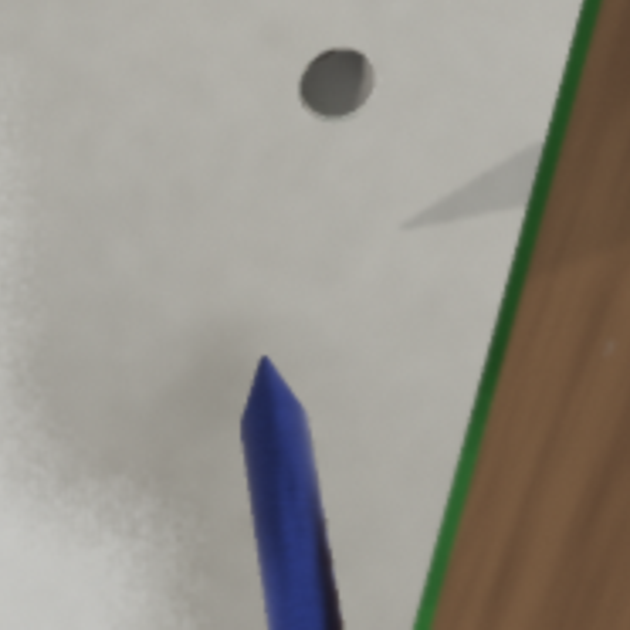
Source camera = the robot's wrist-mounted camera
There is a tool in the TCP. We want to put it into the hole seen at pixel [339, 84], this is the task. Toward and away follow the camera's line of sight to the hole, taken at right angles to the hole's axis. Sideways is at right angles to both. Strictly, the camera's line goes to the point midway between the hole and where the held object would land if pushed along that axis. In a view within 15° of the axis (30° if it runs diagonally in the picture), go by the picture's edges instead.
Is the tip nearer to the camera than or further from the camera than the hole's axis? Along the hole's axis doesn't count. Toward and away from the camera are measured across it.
further
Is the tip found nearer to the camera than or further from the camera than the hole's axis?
further
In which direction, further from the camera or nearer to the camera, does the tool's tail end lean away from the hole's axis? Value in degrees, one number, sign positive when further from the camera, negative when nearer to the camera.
3
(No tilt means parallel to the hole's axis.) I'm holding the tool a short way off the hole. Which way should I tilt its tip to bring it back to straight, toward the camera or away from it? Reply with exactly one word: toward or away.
away
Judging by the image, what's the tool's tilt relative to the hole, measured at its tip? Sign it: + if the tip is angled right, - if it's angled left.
9°
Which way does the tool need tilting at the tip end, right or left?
Left
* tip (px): (264, 359)
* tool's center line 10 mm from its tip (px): (287, 509)
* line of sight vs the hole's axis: 30°
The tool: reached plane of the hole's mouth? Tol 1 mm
no
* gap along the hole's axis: 5.2 mm
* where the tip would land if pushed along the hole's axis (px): (239, 300)
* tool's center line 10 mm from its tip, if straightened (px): (317, 484)
